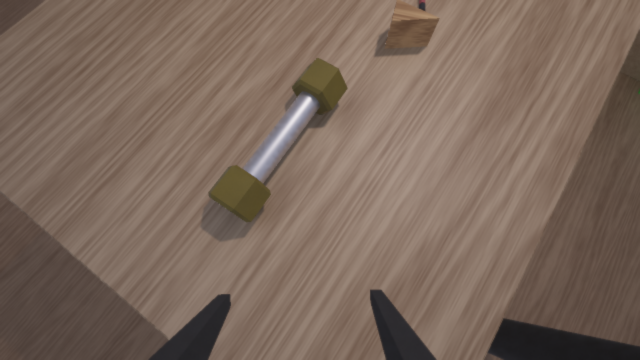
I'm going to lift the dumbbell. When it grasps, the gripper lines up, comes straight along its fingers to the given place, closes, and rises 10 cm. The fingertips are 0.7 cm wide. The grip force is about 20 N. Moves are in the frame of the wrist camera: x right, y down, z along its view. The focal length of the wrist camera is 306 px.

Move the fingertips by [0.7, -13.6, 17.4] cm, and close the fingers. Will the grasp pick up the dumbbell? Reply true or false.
false

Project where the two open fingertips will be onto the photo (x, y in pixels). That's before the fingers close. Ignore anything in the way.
[286, 99] and [348, 97]

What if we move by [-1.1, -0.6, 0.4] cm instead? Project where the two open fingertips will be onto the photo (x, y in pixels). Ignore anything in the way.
[208, 282] and [344, 278]

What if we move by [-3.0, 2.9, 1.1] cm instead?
[175, 349] and [304, 345]

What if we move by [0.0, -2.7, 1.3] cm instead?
[238, 234] and [365, 230]
